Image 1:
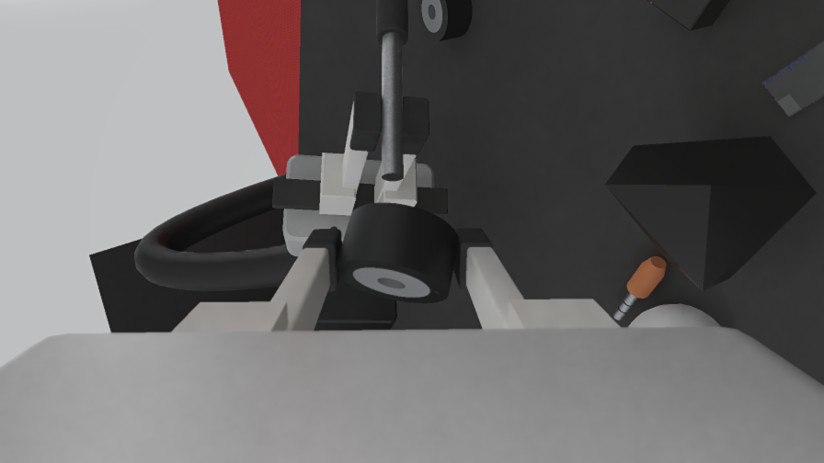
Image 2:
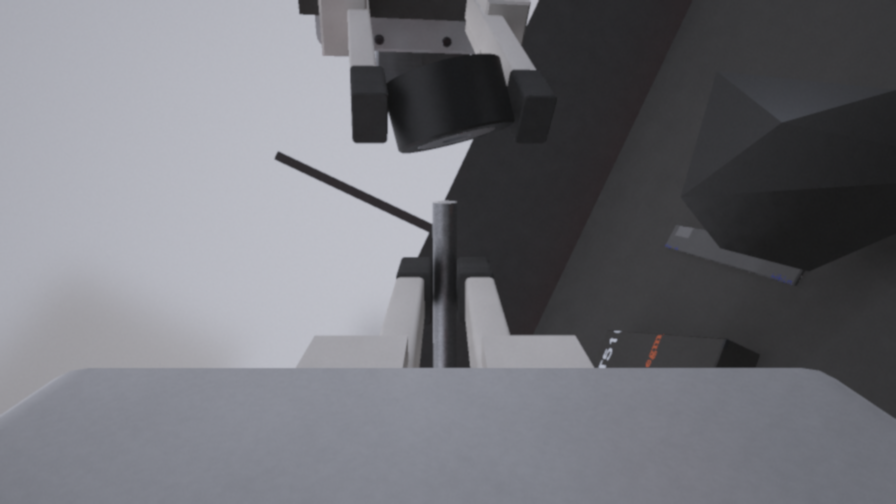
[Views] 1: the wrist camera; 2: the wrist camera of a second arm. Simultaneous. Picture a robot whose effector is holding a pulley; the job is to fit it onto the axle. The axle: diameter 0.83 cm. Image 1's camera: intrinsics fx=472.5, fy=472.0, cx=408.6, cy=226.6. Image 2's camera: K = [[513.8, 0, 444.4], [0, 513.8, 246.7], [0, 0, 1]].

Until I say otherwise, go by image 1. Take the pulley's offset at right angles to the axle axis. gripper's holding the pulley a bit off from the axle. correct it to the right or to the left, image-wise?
to the left
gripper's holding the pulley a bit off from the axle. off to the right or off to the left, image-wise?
to the right
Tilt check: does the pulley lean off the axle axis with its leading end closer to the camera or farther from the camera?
Farther
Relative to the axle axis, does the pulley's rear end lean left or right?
Left
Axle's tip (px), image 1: (392, 177)
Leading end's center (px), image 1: (404, 229)
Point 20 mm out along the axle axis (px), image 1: (392, 227)
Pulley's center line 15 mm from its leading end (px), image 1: (395, 267)
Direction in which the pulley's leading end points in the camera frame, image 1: [0.21, -0.89, 0.41]
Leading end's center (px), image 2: (456, 138)
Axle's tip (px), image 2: (444, 202)
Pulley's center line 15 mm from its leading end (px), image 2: (445, 94)
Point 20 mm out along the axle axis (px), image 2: (444, 141)
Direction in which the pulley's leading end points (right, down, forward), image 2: [0.25, 0.96, 0.10]
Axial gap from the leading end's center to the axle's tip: 21.0 mm
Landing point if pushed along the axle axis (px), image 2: (456, 201)
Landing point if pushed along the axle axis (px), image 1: (404, 175)
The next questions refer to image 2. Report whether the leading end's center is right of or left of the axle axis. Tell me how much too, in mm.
4.0 mm right
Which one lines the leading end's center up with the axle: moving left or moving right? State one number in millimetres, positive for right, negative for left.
-4.0
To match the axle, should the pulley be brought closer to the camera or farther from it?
Closer
